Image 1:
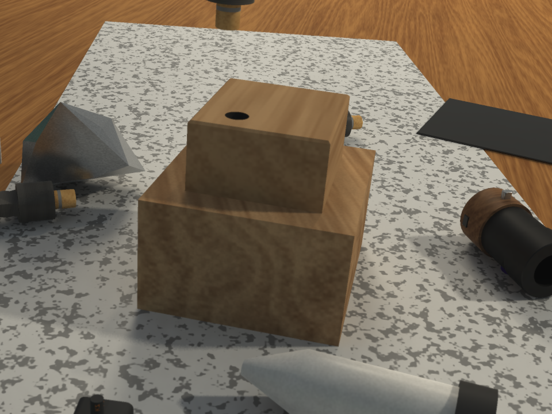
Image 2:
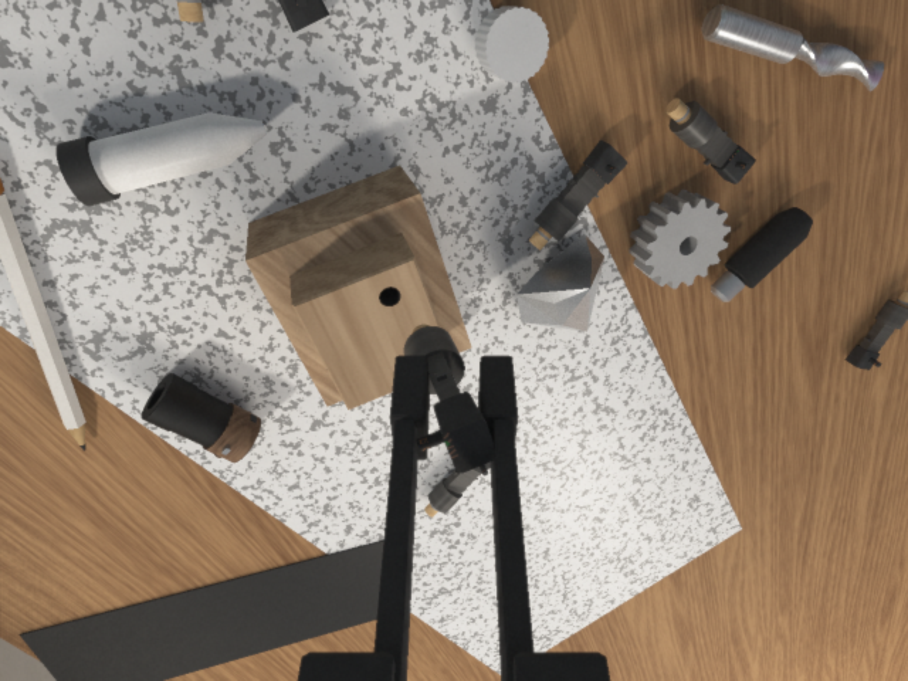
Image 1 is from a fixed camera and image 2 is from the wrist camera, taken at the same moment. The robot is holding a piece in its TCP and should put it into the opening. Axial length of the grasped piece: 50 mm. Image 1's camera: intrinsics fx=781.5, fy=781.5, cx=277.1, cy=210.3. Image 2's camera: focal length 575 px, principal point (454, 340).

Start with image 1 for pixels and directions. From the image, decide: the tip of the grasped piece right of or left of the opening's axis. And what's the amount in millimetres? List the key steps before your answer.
Tip at (227, 27), opening at (237, 115)
Gap along the axis ≈ 25.0 mm
Pushed straight in, it lands at (222, 111)
Its miss has a component of 14.7 px left
Scale that way ≈ 3.38 px/mm
Offset = 14.7 / 3.38 = 4.3 mm
=> left, 4.3 mm
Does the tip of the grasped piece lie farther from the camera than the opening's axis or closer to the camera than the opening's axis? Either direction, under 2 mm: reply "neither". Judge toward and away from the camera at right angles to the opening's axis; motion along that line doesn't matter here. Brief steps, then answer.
Image 1: tip at (227, 27), opening at (237, 115)
Image 2: tip at (422, 334), opening at (389, 296)
Let g be the gap along the axis, d the offset away from image 1's camera, and s the offset to the right in image 1
s ≈ -4.4 mm
In image 1 it looks 24.6 mm out along the axis: 0.94 g + 0.33 d = 24.6
In image 2 it looks 13.5 mm out along the axis: 0.47 g + 0.85 d + 0.22 s = 13.5
Solving: g = 25.1 mm, d = 3.2 mm
=> farther
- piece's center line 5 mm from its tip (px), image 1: (228, 9)
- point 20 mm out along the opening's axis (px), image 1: (241, 48)
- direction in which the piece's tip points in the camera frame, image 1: [-0.09, 0.89, 0.44]
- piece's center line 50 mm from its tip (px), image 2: (470, 446)
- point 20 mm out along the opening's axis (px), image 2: (401, 326)
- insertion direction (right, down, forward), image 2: [-0.26, -0.51, 0.82]
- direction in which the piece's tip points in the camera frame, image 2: [-0.26, -0.51, 0.82]
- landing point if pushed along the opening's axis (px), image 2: (405, 296)
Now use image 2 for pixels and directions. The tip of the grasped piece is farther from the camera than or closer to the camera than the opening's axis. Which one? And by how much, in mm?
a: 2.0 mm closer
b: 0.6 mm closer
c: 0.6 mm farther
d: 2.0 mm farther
d
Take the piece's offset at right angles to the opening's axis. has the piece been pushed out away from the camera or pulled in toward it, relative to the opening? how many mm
pushed out away from the camera, 2.0 mm
